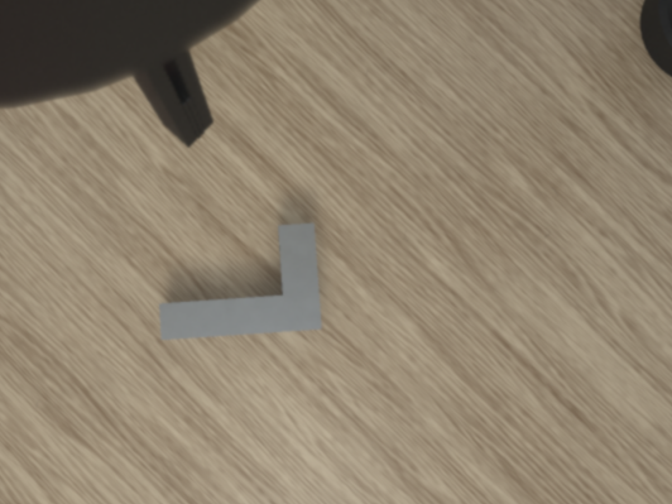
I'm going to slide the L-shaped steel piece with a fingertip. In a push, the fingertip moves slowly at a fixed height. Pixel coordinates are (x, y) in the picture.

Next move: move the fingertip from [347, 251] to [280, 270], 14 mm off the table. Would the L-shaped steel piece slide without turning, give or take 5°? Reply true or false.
false
